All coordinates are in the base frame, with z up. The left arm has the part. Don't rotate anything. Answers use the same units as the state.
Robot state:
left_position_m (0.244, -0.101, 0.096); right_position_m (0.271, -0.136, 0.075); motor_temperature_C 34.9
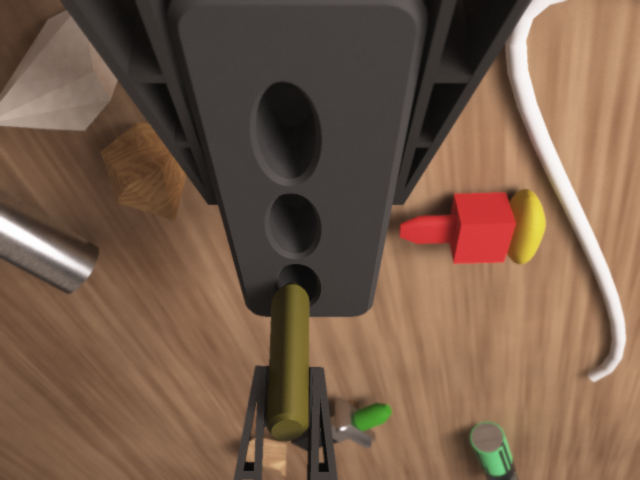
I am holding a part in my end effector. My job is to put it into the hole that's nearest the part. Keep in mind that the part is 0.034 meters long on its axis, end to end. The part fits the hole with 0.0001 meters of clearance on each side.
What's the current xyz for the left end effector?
(0.244, -0.101, 0.096)
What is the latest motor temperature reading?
34.9 C
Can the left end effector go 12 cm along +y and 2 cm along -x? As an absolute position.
(0.224, 0.019, 0.096)
